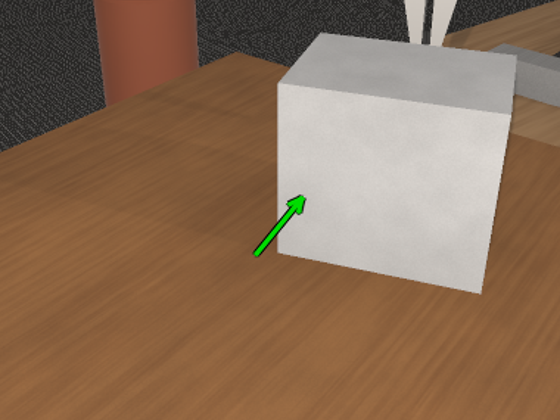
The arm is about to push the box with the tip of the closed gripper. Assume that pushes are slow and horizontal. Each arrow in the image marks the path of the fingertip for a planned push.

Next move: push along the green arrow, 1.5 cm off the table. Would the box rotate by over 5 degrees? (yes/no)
yes
